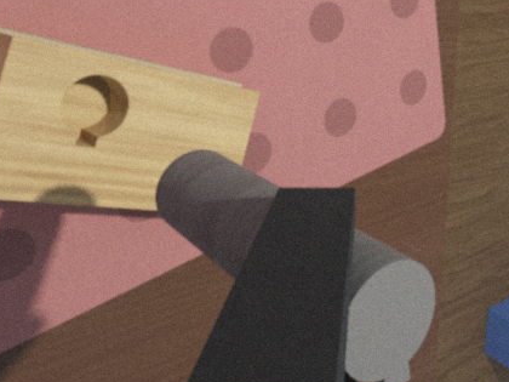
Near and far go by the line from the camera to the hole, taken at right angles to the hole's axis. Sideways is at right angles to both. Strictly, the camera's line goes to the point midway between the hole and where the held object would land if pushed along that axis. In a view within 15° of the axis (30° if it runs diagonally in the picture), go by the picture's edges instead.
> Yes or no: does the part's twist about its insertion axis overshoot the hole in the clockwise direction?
No

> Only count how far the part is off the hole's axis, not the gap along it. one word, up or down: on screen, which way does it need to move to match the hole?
up

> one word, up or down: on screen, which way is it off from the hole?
down

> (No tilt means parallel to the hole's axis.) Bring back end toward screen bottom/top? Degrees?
Toward screen top, 3°

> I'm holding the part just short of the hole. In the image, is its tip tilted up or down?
Up

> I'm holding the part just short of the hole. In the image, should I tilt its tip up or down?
Down
